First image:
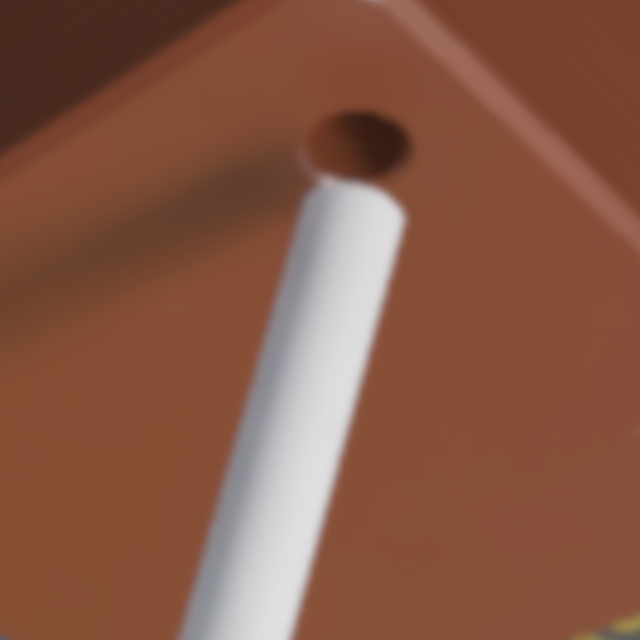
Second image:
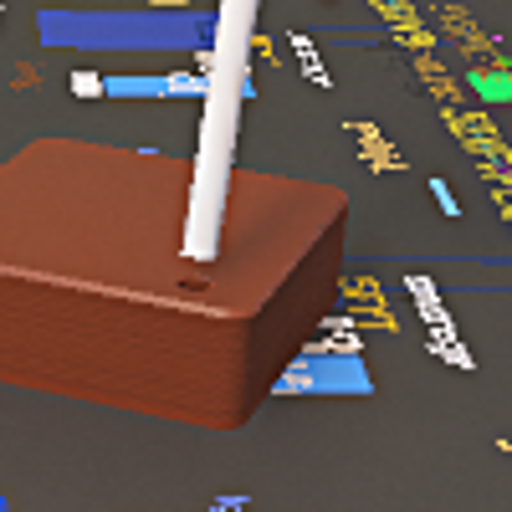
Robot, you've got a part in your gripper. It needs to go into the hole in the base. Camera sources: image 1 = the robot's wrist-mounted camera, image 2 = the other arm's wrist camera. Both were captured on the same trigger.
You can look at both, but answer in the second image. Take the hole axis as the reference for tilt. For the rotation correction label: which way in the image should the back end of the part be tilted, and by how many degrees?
Left, 5°
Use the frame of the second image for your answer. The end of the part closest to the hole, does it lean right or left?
It leans left.
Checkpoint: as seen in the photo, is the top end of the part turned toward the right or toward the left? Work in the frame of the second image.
right
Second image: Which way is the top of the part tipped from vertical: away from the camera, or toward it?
away
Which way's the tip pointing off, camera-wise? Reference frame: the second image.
Toward the camera.
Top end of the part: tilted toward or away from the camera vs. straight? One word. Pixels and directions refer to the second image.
away
